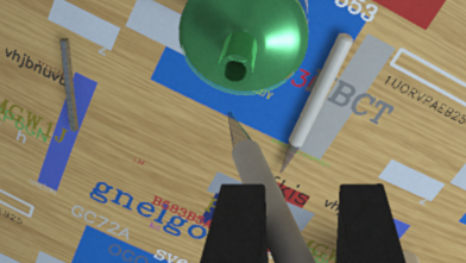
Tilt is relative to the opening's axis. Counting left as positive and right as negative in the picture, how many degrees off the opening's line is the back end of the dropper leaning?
-17°

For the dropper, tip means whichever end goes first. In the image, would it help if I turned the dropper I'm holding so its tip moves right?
Yes

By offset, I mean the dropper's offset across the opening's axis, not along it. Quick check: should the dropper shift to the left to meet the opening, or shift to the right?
It should shift to the left.

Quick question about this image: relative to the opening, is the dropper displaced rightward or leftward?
It's displaced rightward.

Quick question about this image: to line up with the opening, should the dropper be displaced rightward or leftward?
It should be displaced leftward.
